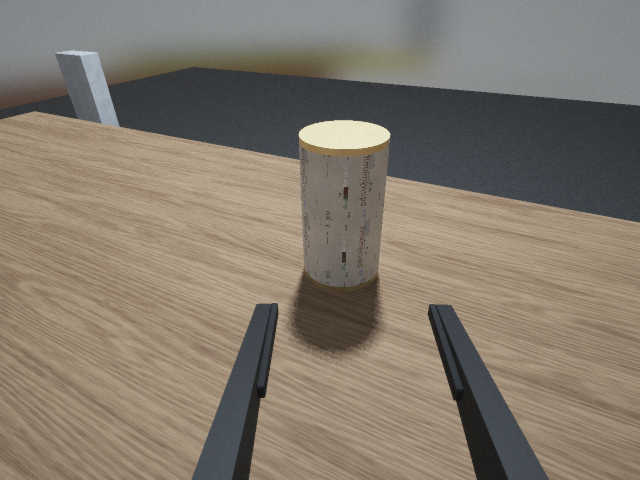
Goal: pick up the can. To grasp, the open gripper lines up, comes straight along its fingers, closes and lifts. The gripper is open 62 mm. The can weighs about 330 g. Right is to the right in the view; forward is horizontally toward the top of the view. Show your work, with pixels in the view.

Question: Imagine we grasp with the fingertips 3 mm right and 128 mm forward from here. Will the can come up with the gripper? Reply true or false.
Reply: Open fingertips: [298, 180] and [388, 179]
Their height above the table: 98 mm
Way in: clear.
The fingers overlap it by 4 mm from their tips.
They meet a corner or a slope.
That's too steep for friction to hold.
Answer: false
